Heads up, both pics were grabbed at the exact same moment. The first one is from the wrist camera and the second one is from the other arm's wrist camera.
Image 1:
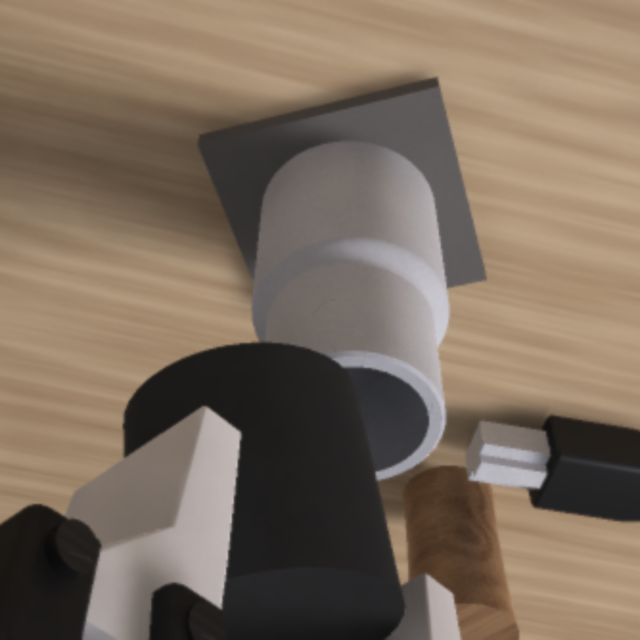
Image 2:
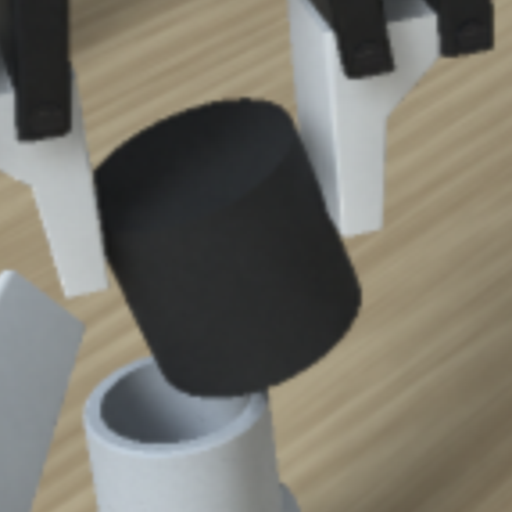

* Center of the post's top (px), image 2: [176, 398]
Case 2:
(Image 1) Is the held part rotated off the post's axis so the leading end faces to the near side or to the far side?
Near side
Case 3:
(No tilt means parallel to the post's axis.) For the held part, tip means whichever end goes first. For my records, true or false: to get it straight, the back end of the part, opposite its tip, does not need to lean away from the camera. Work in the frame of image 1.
True
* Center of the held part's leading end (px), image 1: [241, 412]
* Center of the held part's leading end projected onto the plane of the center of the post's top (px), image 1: [244, 390]
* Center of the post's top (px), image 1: [352, 422]
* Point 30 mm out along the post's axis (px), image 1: [356, 608]
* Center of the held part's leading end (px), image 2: [260, 325]
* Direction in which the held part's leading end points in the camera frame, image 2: [0.29, 0.83, 0.48]
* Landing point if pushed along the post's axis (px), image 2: [263, 349]
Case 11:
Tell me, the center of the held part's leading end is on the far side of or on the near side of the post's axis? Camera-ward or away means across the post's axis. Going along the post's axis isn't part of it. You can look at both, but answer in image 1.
Near side
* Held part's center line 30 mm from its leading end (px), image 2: [188, 164]
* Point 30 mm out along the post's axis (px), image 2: [151, 217]
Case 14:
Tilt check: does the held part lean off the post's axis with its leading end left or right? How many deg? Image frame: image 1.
Left, 10°
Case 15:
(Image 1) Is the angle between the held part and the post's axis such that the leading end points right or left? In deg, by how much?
Left, 10°
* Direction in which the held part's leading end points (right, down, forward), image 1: [-0.15, -0.70, 0.70]
